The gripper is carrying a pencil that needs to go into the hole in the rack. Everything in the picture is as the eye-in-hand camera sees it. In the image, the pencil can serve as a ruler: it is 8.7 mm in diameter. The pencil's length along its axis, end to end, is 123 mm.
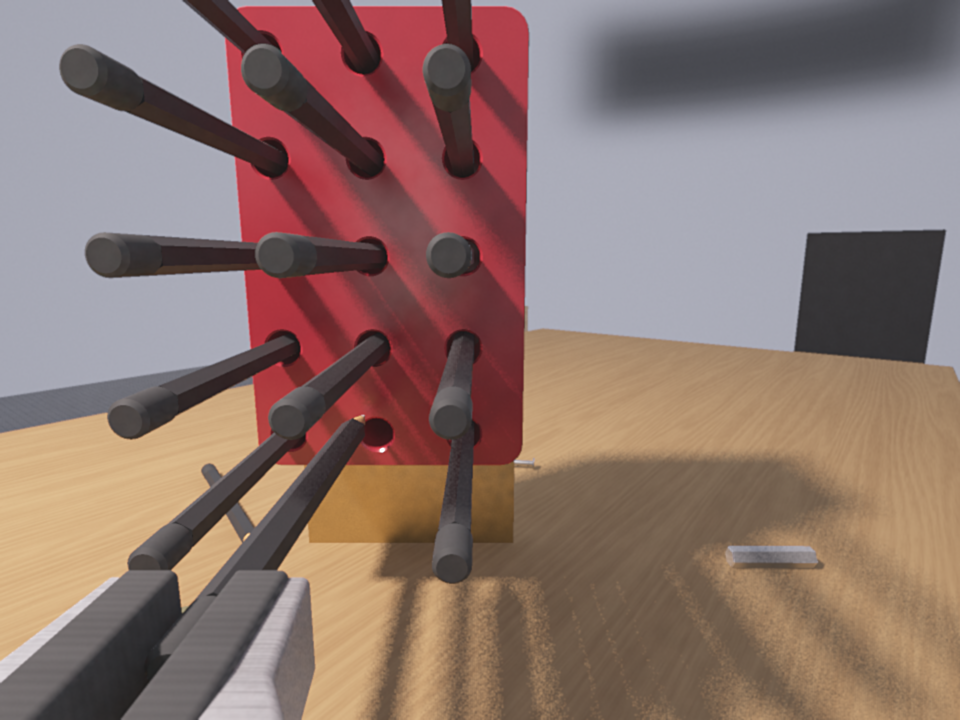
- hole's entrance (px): [376, 434]
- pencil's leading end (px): [363, 416]
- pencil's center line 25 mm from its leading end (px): [346, 438]
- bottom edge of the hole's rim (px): [377, 450]
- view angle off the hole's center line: 22°
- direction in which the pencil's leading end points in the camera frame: [0.00, -0.19, 0.98]
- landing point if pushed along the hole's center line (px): [365, 414]
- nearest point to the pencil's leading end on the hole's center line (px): [375, 436]

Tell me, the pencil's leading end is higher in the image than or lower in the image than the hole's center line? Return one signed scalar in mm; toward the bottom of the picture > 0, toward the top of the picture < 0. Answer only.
-7.8

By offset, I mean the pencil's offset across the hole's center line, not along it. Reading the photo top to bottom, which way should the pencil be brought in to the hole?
Toward the bottom
